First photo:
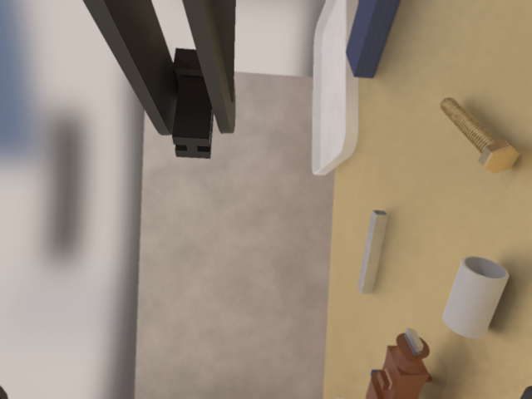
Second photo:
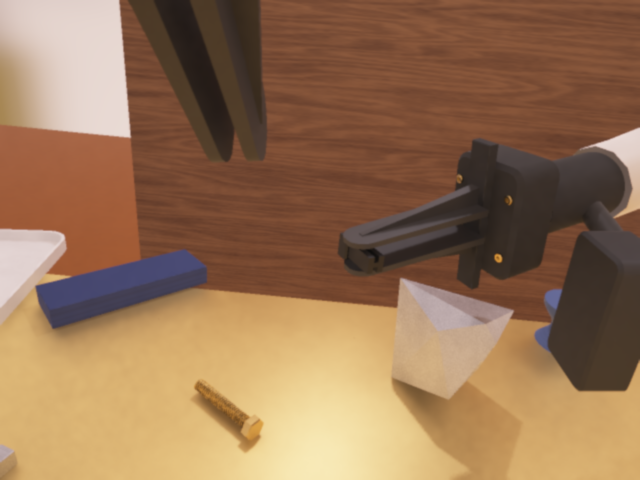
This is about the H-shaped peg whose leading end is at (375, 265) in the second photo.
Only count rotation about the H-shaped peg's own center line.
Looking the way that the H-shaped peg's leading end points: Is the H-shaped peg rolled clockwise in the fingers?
no
